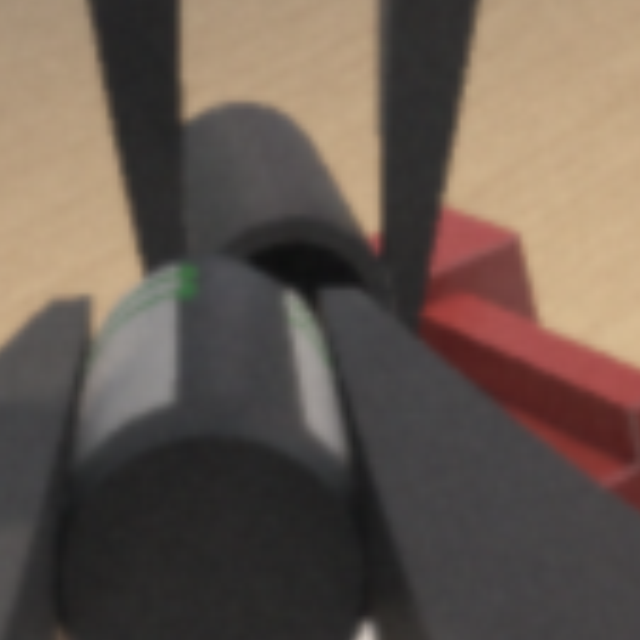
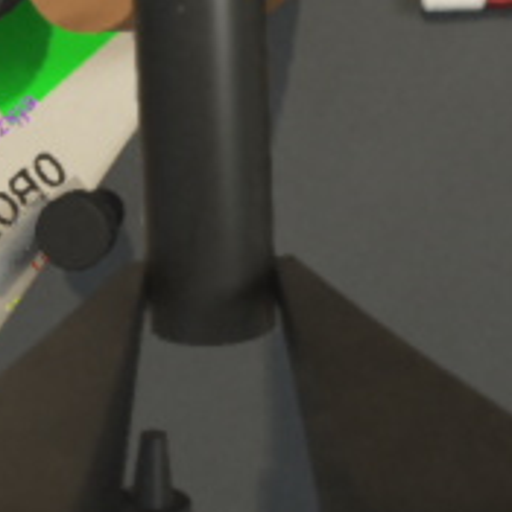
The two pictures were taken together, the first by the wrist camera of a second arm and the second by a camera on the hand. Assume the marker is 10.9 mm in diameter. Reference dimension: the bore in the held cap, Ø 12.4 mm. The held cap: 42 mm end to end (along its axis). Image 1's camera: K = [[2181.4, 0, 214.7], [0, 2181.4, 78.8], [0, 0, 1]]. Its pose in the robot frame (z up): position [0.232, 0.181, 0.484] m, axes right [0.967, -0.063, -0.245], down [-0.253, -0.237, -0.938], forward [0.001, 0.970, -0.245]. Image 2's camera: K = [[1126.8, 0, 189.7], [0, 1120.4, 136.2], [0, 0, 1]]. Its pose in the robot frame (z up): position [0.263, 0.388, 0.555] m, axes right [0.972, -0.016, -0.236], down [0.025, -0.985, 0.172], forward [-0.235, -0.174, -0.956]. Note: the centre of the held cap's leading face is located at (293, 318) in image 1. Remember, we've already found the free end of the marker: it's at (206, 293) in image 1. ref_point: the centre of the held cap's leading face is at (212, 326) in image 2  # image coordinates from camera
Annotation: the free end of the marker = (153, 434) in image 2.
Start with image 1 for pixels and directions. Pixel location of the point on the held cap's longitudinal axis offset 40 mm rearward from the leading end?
(242, 188)
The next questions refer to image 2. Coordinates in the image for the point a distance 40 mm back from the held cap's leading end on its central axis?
(199, 6)
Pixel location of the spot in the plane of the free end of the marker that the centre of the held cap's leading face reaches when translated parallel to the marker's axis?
(208, 421)
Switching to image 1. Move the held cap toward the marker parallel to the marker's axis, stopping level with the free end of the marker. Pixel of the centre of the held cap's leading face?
(301, 362)
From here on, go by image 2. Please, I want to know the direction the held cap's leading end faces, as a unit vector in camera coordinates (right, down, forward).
[0.04, 0.99, 0.14]
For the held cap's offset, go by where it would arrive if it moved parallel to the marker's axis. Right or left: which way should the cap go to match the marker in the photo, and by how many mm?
Left, 6.7 mm
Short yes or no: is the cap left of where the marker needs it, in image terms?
No
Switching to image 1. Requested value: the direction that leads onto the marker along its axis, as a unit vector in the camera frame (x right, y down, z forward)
[0.01, 0.15, -0.99]
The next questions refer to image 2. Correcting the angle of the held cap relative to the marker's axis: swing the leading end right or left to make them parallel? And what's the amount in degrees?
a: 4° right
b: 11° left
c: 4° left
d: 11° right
c
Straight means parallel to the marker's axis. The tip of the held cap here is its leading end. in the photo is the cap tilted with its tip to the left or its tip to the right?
right
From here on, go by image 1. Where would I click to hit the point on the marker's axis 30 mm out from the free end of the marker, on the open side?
(204, 206)
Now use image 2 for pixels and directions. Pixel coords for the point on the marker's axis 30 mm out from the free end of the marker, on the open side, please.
(161, 190)
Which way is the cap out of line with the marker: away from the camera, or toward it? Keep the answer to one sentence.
It is out of line away from the camera.
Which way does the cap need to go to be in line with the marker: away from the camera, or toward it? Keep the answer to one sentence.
It needs to go toward the camera.
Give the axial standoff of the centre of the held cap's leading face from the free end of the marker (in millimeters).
12.4 mm
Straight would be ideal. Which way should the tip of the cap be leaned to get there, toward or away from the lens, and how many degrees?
Toward the lens, 3°
